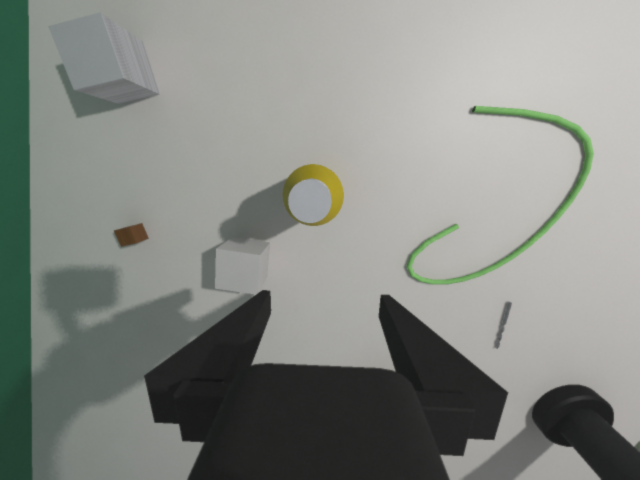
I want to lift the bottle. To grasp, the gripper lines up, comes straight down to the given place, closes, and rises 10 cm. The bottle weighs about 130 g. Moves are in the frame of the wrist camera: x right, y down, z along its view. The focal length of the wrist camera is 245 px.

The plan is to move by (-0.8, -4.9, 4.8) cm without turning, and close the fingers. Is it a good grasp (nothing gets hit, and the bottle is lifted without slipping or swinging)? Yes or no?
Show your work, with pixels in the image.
Open fingertips: (273, 222) and (353, 224)
Their height above the table: 9.3 cm
Way in: clear.
The fingers overlap it by 2.5 cm from their tips.
They meet a corner or a slope.
That's too steep for friction to hold.
Answer: No
